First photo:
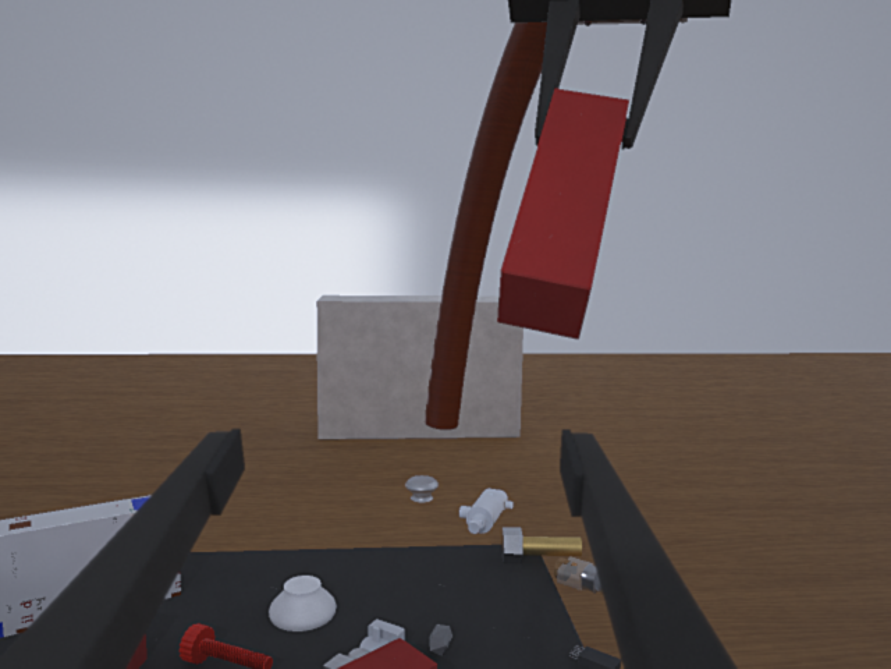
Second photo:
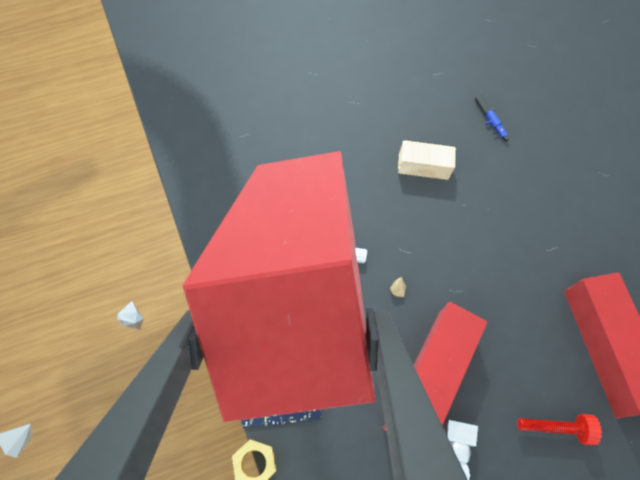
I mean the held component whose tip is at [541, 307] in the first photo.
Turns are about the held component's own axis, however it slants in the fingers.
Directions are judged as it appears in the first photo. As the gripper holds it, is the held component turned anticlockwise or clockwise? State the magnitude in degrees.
Clockwise, 10°

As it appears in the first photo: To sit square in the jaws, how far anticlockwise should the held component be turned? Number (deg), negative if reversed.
10

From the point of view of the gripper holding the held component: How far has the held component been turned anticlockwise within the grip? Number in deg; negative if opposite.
10
